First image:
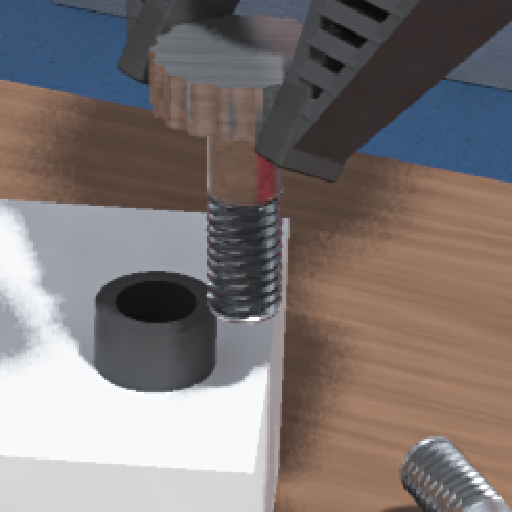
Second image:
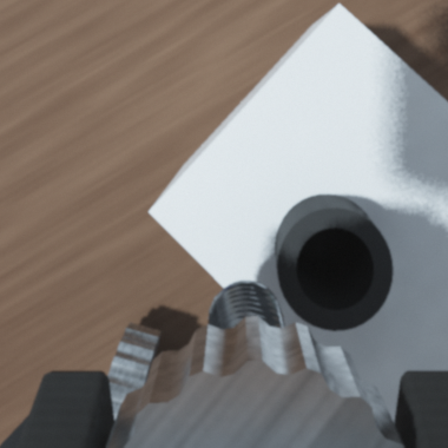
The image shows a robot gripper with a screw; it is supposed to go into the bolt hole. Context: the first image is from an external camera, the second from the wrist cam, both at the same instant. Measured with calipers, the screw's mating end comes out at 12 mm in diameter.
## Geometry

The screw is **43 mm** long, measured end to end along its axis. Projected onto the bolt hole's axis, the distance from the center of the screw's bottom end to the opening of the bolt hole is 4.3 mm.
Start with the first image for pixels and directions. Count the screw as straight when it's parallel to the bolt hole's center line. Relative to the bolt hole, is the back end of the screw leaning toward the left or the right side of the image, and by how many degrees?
Toward the left side, 2 degrees
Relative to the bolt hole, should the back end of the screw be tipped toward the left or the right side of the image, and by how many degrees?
Toward the right side, 2 degrees
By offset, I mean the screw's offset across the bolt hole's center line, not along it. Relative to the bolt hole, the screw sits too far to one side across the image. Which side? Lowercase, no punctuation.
right
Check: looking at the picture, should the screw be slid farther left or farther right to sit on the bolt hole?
Farther left
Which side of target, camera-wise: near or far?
Near.
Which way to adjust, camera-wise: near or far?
Far.
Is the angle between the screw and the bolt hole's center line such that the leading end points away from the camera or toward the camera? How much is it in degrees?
1° toward
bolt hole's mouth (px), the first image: (156, 301)
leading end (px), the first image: (244, 306)
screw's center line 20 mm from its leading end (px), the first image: (244, 189)
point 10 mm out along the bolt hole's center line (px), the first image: (158, 245)
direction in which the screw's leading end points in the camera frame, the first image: [-0.01, 0.96, 0.28]
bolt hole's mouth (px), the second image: (335, 268)
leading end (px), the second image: (245, 317)
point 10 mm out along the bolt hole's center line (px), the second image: (345, 292)
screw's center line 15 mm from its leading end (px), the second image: (247, 368)
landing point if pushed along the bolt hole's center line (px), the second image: (245, 305)
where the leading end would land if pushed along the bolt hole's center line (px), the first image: (243, 331)
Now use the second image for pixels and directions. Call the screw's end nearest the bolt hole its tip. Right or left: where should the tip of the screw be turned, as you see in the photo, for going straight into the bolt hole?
right
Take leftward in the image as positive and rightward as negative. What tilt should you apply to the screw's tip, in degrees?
-2°
